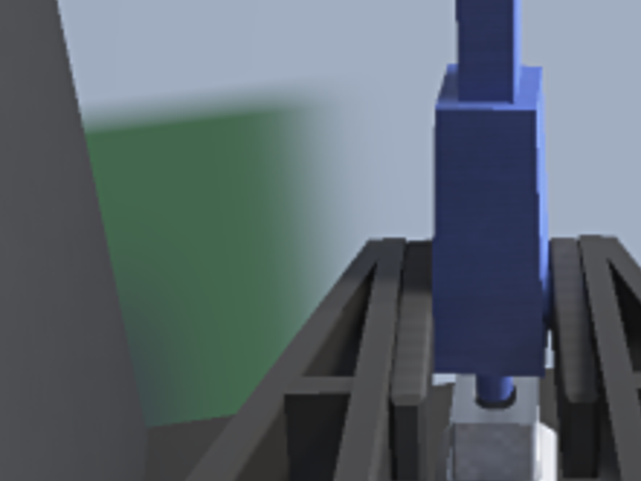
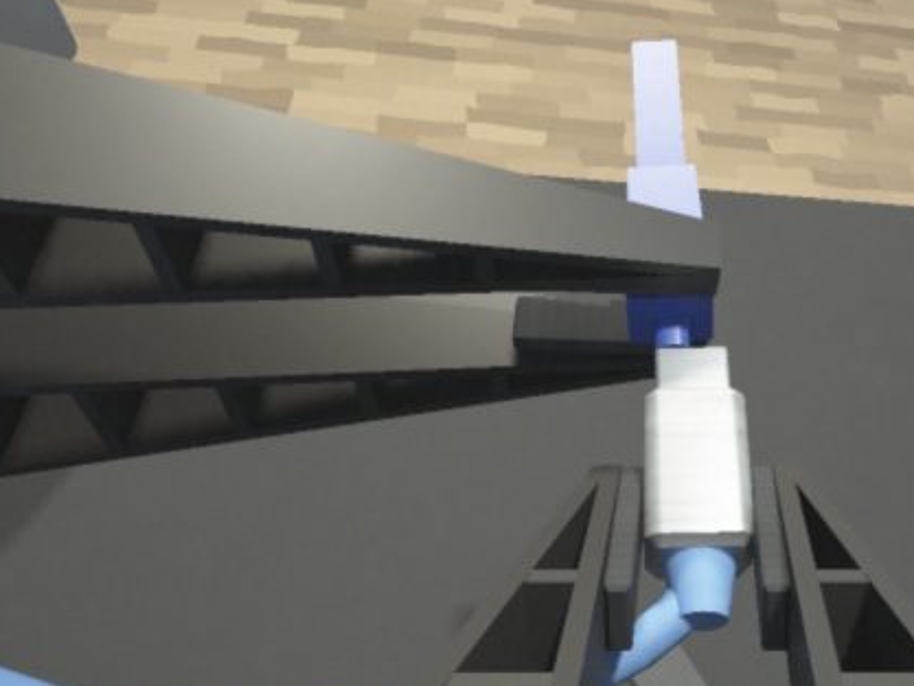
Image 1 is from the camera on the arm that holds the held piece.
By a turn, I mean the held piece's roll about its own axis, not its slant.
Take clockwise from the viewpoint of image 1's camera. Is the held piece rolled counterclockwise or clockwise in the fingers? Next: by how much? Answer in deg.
5° clockwise
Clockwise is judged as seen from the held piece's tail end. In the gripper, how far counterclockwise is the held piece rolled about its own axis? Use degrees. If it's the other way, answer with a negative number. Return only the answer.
-5
